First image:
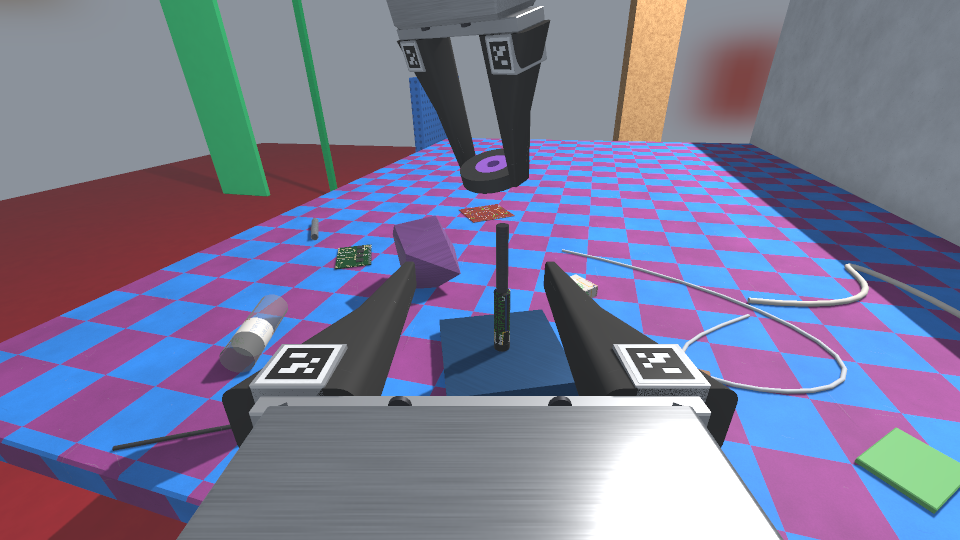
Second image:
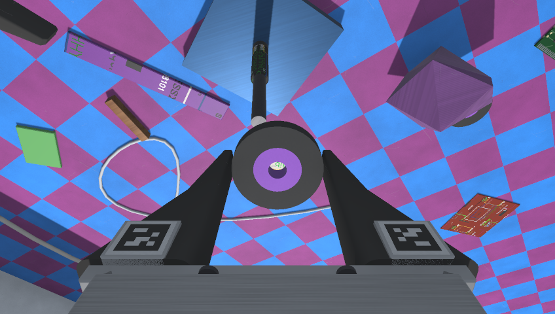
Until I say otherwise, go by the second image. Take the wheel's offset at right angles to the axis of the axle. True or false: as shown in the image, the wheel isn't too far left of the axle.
True

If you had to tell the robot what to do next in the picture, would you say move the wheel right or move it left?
I'd say move it left.

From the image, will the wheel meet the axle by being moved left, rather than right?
Yes

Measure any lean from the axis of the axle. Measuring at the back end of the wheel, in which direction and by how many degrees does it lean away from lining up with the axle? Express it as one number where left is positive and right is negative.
+2°

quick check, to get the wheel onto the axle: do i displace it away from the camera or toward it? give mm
toward the camera, 3.0 mm

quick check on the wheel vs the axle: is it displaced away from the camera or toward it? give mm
away from the camera, 3.0 mm

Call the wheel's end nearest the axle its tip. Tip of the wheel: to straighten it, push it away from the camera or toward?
Toward
